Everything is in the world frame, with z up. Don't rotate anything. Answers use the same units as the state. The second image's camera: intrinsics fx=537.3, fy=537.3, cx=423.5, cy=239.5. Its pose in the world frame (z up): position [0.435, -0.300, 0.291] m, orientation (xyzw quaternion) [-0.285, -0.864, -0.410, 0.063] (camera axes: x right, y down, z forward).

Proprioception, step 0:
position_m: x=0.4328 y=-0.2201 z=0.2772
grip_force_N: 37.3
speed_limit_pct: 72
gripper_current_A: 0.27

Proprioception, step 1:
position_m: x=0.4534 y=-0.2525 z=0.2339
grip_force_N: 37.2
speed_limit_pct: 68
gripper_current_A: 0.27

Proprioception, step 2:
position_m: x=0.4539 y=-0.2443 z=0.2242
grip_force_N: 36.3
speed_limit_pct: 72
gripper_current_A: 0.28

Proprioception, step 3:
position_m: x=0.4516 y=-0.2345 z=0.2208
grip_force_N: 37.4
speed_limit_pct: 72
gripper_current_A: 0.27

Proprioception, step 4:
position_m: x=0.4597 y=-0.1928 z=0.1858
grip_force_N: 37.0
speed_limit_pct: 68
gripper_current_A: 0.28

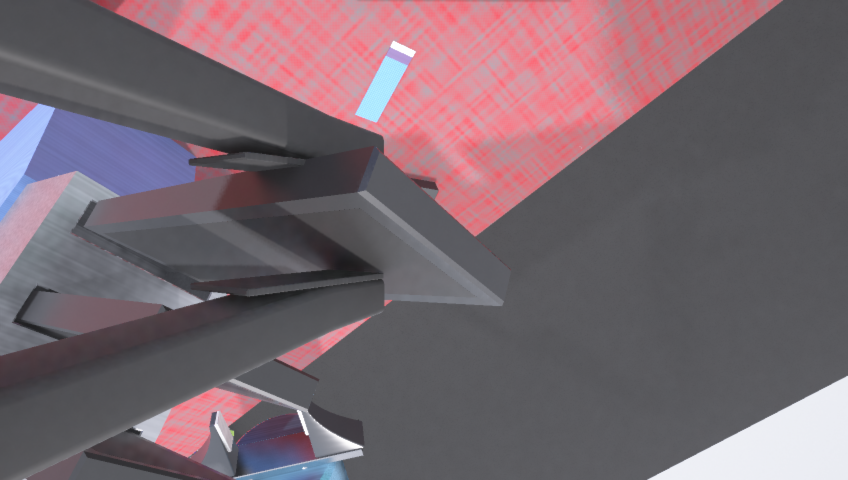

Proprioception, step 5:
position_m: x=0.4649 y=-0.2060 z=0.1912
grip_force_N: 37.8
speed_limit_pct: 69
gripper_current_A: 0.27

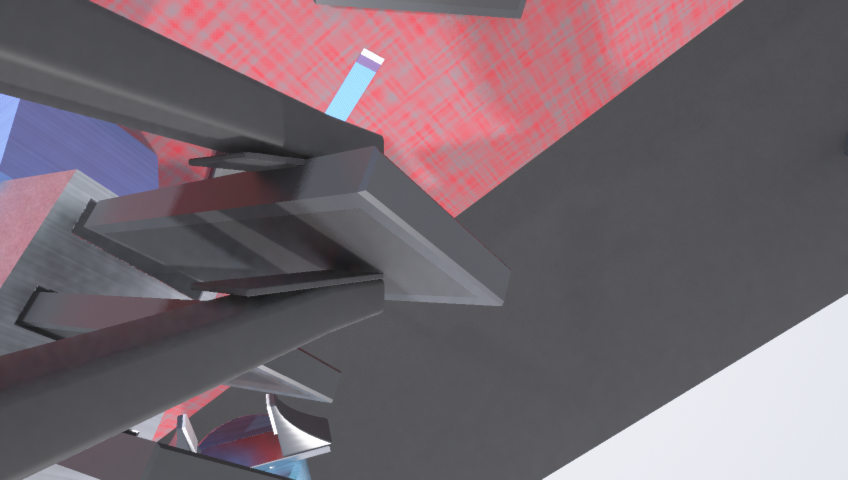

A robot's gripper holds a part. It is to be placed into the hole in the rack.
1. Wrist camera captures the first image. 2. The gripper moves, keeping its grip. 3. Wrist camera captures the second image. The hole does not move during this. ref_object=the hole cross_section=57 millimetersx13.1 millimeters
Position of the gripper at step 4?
x=0.4597 y=-0.1928 z=0.1858
